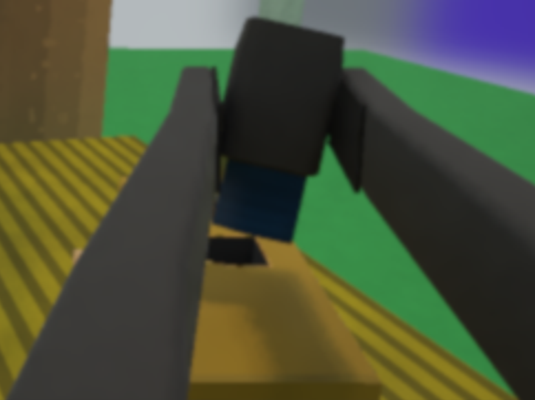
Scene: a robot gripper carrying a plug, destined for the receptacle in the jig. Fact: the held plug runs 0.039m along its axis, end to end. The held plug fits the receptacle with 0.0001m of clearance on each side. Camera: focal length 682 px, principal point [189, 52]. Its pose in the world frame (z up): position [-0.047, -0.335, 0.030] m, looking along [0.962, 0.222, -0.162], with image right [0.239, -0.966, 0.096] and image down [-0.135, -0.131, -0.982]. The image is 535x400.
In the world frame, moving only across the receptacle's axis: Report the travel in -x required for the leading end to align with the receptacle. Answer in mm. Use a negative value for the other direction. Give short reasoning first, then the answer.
Move right ≈ -3.3 mm, along [0.12, -0.99, 0.00]
Move away from the camera ≈ 16.9 mm, along [0.99, 0.12, 0.00]
x: -3.3 × 0.12 + 16.9 × 0.99 = 16.3 mm
So: -16.3
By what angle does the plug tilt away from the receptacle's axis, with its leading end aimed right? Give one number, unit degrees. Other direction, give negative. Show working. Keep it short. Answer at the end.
Leading end at [247, 226]
30 mm back along its center line: [282, 74]
If it were straight, that would be at [265, 73]
The difference has a component of 17.7 px right
At about 5.34 px/mm, that's 17.7 / 5.34 = 3.3 mm
Its top leans asin(3.3 / 30) = 6° that way, so its leading end points left
So: -6
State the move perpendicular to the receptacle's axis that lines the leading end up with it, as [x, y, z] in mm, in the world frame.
[16.4, 5.3, 0.0]
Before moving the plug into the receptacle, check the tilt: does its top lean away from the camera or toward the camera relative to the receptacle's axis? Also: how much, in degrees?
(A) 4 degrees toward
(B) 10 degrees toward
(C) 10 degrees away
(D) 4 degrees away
C
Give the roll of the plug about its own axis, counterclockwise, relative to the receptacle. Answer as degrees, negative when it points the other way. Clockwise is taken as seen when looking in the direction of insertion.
-7
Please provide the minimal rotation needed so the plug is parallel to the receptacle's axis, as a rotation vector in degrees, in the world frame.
[-5, -10, 0]
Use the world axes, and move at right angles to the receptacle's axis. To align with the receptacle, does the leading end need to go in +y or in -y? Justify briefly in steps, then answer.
Move right ≈ -3.3 mm, along [0.12, -0.99, 0.00]
Move away from the camera ≈ 16.9 mm, along [0.99, 0.12, 0.00]
y: -3.3 × -0.99 + 16.9 × 0.12 = 5.3 mm
So: +y
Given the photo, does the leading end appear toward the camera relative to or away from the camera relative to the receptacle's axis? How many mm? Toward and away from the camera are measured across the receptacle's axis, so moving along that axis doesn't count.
16.9 mm toward
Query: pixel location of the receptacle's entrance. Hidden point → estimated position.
[229, 250]
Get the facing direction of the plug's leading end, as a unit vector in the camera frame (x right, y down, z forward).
[-0.22, 0.97, 0.01]
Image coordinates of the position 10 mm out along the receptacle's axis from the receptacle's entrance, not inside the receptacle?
[233, 207]
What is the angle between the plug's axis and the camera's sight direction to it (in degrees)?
77
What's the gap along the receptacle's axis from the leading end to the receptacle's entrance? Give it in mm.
13.3 mm
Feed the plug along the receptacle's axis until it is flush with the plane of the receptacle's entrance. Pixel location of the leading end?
[240, 290]
